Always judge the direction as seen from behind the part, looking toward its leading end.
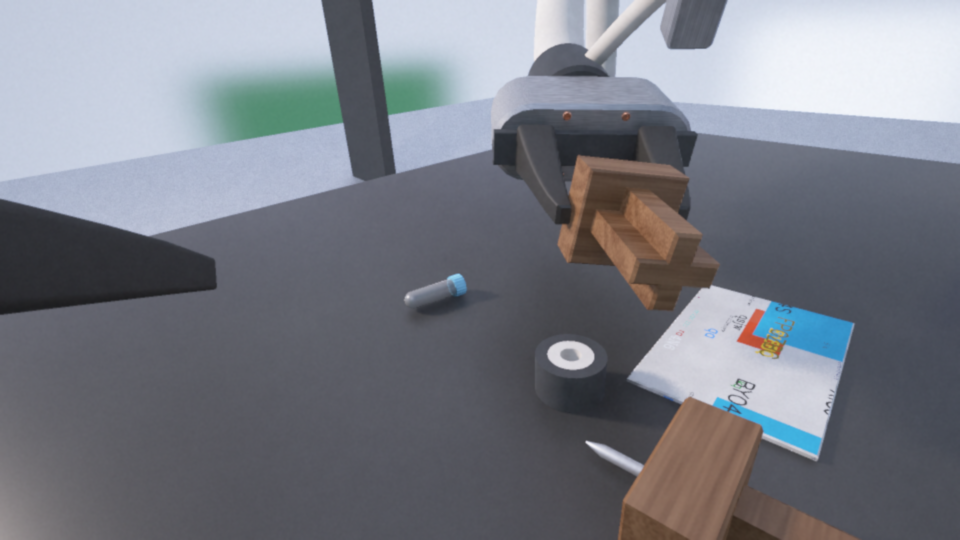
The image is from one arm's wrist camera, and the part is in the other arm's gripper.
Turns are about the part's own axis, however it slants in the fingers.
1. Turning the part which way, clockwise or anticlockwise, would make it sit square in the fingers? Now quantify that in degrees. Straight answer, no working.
7° clockwise
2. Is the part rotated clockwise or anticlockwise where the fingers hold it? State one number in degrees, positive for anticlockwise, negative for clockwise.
7
